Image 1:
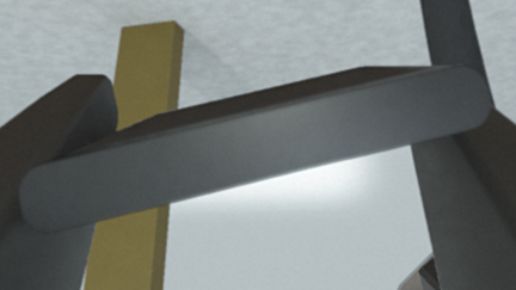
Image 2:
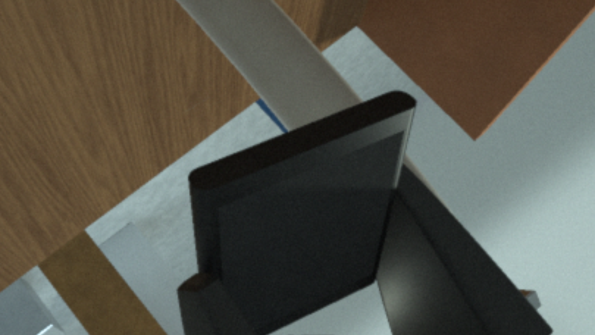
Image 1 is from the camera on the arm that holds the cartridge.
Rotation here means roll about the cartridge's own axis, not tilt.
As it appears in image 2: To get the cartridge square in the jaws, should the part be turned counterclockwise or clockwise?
counterclockwise
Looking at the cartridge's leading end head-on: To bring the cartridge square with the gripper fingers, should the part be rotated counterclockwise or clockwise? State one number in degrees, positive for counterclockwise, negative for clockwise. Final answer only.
13
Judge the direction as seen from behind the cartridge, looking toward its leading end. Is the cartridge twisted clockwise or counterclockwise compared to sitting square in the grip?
counterclockwise
